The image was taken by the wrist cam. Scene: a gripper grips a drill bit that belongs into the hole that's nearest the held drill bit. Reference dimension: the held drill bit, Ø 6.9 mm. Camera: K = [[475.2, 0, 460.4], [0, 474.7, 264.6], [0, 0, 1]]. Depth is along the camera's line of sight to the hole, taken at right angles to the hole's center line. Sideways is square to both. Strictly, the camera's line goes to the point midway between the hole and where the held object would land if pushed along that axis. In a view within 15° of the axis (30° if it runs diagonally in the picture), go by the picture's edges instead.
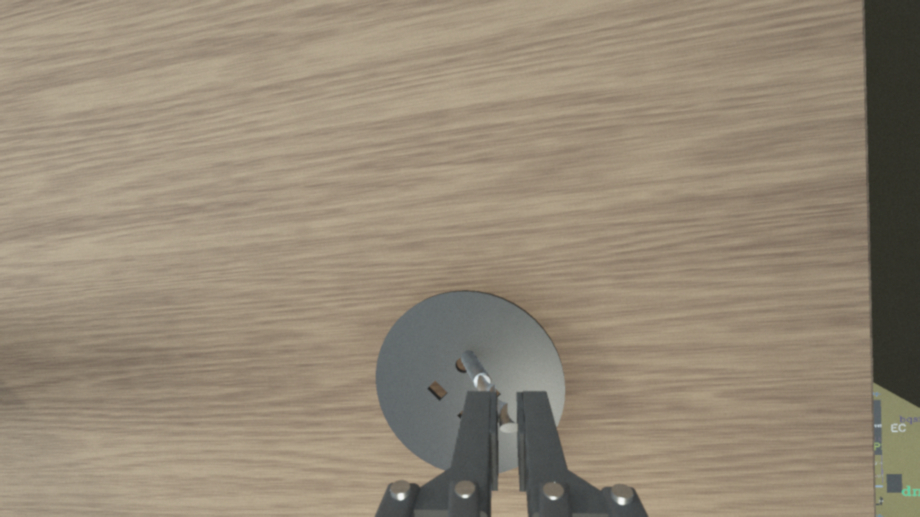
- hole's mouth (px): [463, 365]
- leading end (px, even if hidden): [468, 357]
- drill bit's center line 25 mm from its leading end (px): [479, 375]
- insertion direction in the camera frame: [0.18, -0.13, 0.98]
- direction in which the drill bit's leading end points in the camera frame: [-0.16, -0.11, 0.98]
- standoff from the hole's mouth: 2.2 mm
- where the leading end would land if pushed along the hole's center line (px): [468, 355]
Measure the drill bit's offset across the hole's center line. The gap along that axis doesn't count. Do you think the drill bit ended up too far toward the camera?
Yes
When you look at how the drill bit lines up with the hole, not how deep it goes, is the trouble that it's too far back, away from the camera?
No
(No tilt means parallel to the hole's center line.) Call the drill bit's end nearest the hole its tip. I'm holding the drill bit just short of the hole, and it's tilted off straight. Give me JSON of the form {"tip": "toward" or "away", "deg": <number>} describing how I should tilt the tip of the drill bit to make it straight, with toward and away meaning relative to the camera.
{"tip": "toward", "deg": 10.3}
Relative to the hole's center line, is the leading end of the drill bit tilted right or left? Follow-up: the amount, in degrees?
17.1 deg left
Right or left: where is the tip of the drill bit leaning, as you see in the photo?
left
